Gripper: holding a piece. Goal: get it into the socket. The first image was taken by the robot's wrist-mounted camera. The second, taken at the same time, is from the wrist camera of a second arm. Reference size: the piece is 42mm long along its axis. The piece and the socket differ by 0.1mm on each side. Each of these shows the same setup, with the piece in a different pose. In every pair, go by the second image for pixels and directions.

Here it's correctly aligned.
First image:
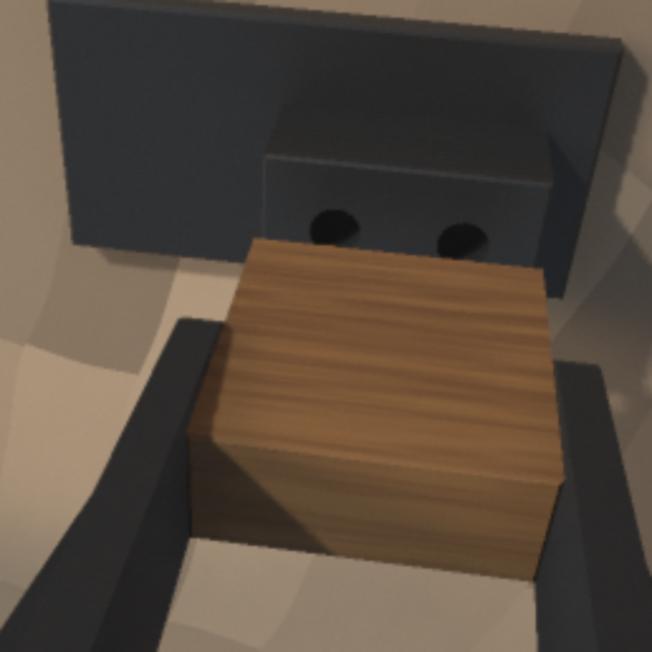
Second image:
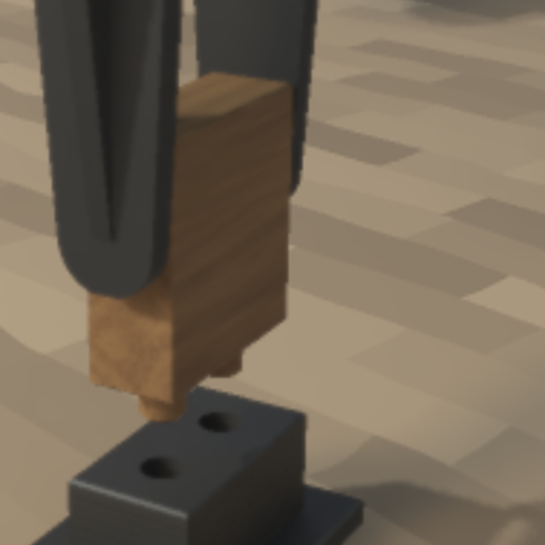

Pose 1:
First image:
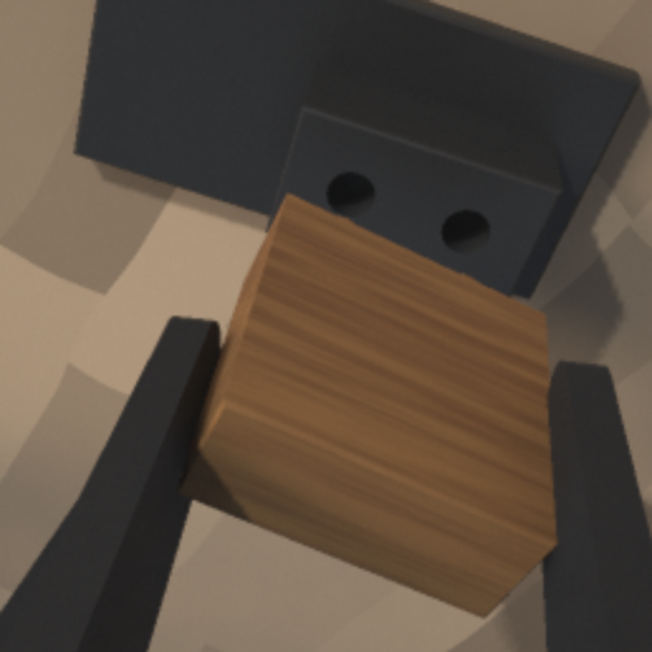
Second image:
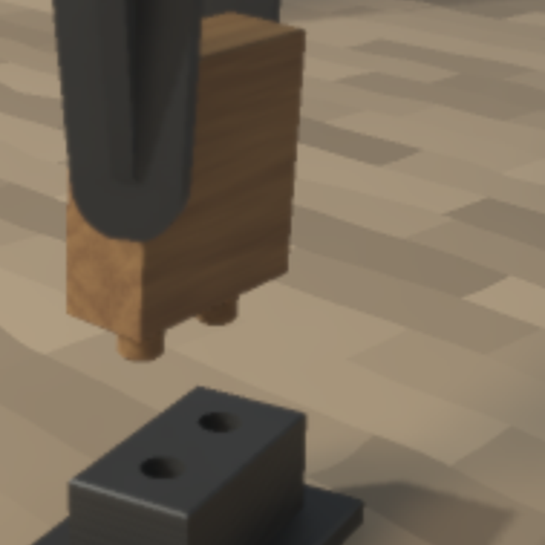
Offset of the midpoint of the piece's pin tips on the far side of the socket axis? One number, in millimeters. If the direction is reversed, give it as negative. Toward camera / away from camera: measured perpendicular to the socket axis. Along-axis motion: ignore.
-0.1
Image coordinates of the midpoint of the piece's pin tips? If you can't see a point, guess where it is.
(178, 335)
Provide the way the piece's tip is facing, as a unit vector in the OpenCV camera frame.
[-0.04, 0.91, 0.42]

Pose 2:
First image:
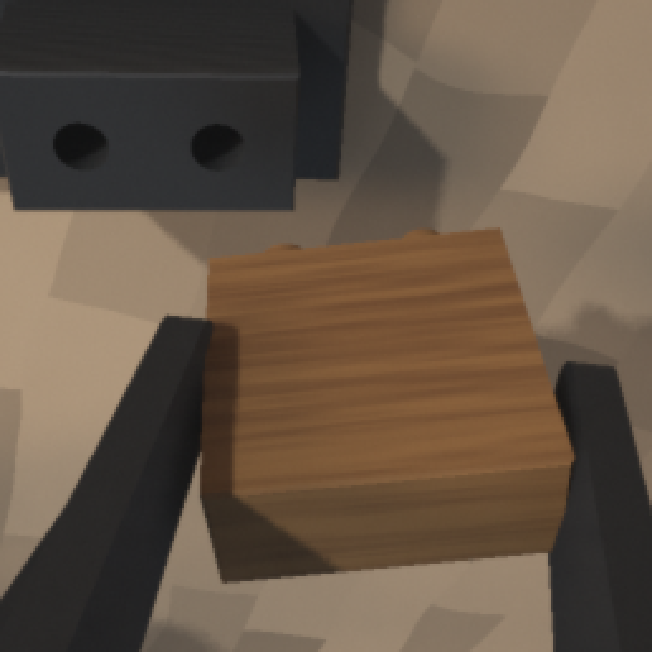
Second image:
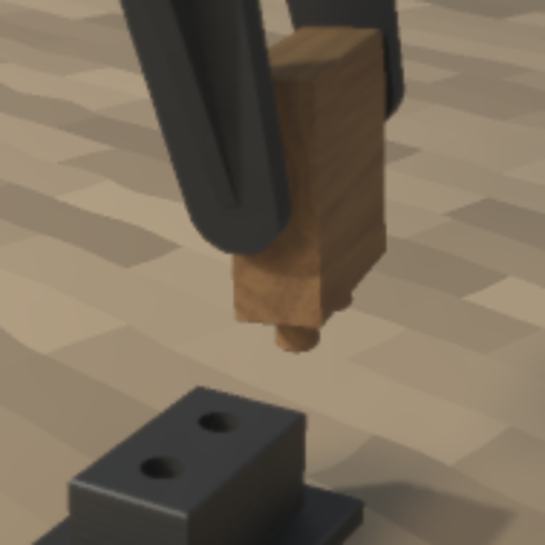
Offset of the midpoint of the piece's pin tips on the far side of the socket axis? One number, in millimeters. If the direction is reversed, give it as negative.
18.2
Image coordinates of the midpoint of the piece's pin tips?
(315, 325)
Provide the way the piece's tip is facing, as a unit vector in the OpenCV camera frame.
[0.06, 0.92, 0.38]

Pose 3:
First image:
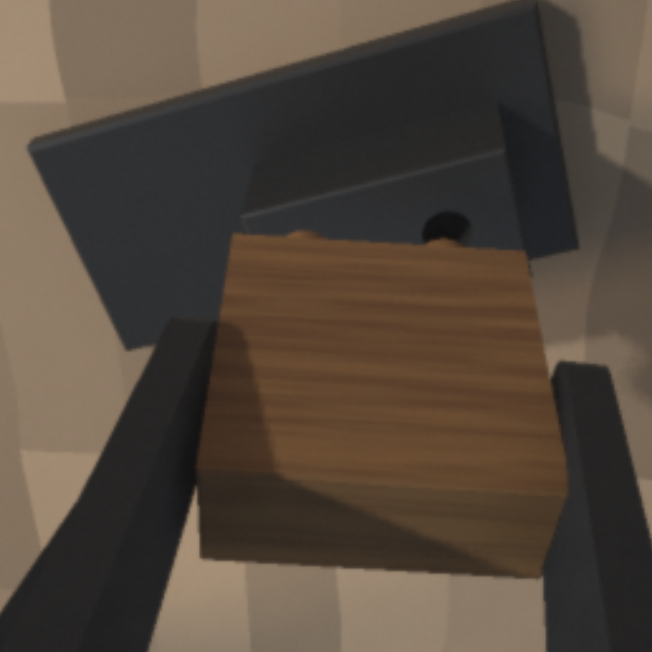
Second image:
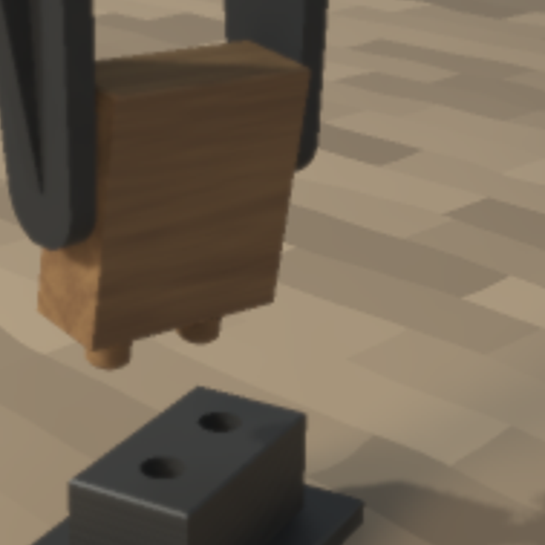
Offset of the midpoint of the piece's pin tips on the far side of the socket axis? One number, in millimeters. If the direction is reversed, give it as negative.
3.6
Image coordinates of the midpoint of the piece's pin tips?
(153, 348)
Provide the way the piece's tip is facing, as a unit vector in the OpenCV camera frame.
[-0.11, 0.88, 0.46]

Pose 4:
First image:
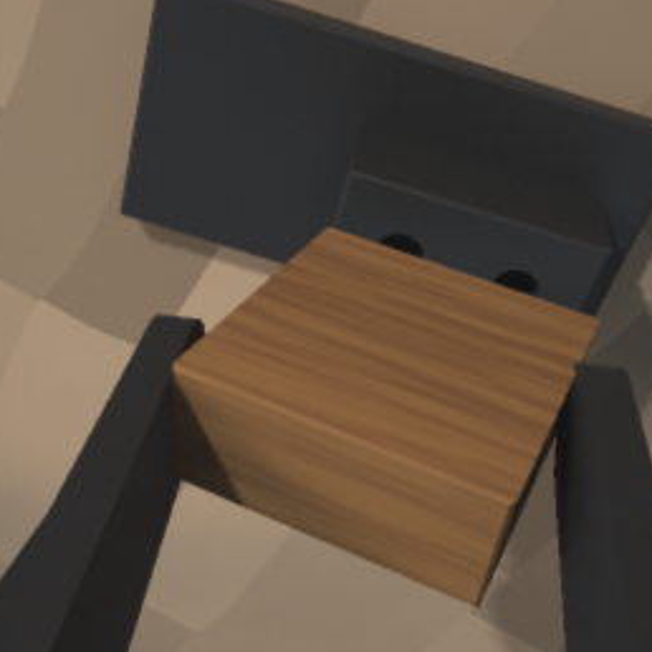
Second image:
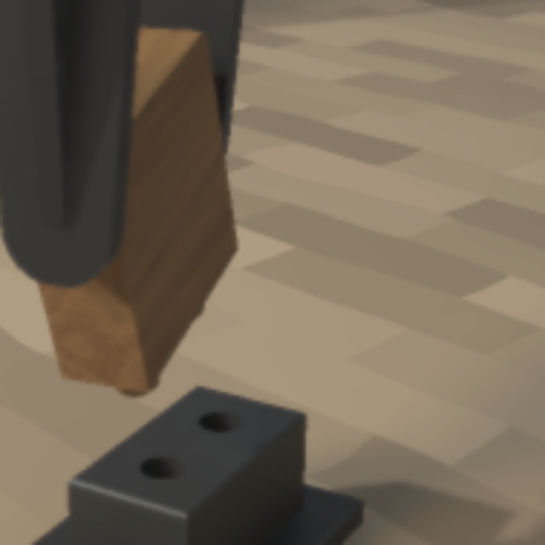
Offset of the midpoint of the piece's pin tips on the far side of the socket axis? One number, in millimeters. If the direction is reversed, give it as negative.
2.1
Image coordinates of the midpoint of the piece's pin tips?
(161, 347)
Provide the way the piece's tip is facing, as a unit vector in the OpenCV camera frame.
[0.15, 0.78, 0.61]

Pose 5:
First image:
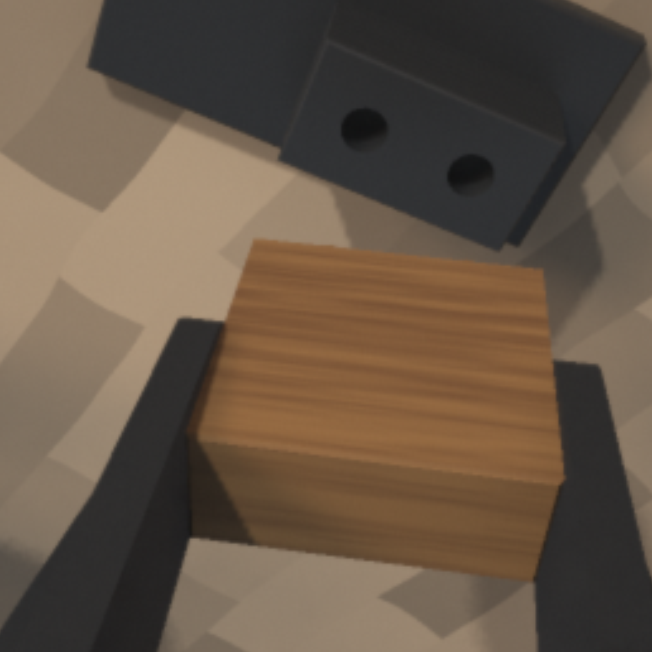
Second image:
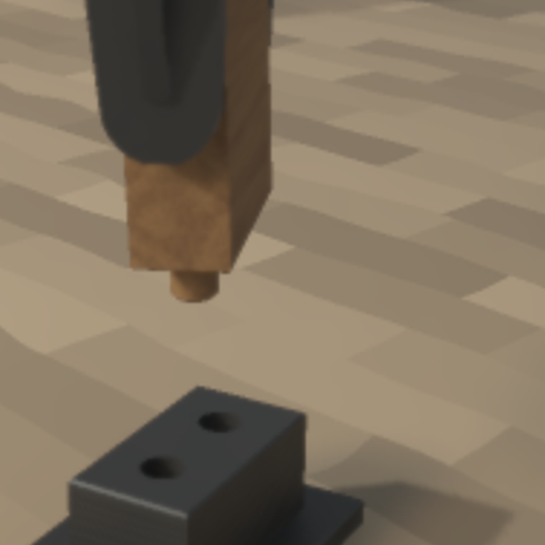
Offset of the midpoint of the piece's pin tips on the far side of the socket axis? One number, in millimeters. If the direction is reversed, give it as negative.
-1.9
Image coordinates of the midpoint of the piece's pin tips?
(207, 272)
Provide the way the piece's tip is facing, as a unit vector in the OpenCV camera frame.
[0.04, 0.92, 0.39]
